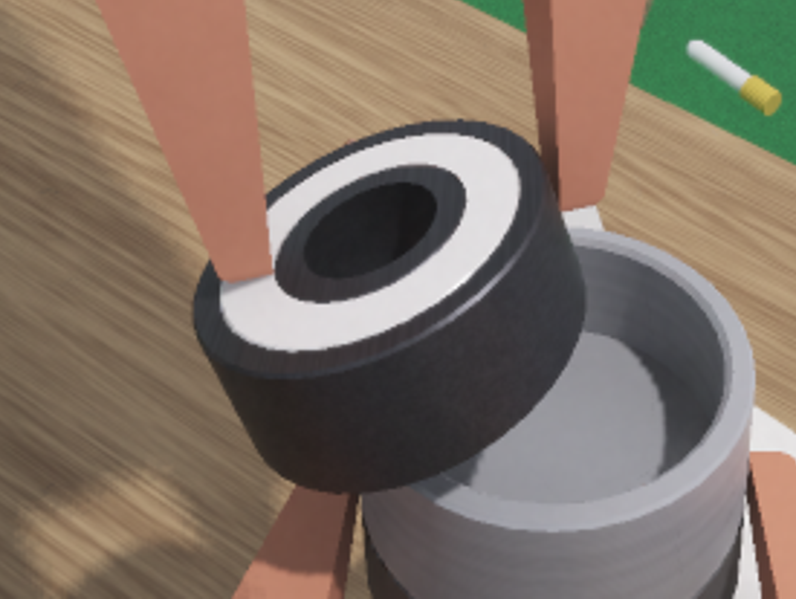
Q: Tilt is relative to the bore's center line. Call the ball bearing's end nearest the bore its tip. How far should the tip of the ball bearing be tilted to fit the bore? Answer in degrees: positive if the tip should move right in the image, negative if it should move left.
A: -17°

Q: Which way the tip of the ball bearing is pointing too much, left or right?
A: It points too much to the right.

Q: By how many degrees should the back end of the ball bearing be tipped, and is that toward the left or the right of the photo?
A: 17°, toward the right.

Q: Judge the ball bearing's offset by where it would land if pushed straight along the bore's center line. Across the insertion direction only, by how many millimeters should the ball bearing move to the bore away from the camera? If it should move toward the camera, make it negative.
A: +2 mm

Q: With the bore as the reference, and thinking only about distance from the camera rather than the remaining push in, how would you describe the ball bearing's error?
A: Closer to the camera than the target

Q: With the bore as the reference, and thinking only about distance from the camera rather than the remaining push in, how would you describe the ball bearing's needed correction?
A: Further from the camera

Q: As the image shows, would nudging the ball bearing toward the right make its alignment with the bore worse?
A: No

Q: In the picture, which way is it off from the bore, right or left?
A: left
